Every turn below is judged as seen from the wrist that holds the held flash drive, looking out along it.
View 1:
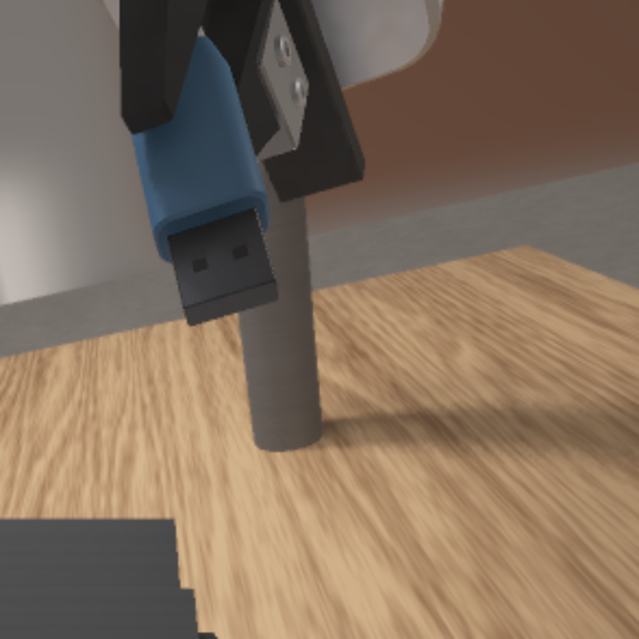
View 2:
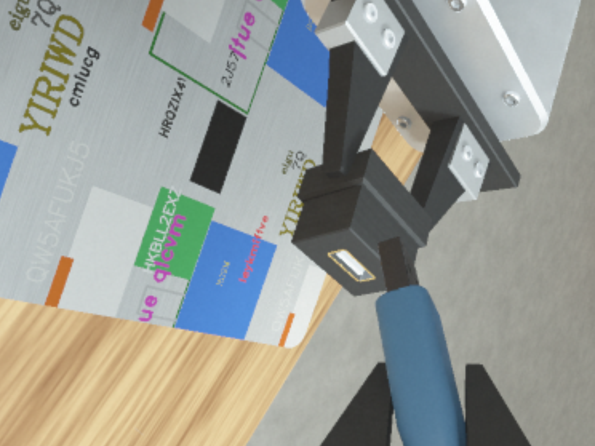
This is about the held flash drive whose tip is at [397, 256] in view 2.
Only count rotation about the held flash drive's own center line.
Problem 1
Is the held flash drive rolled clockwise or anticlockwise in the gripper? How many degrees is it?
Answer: anticlockwise, 13°
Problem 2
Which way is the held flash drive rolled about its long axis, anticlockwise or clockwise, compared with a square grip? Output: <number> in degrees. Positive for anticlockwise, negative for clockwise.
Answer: 13
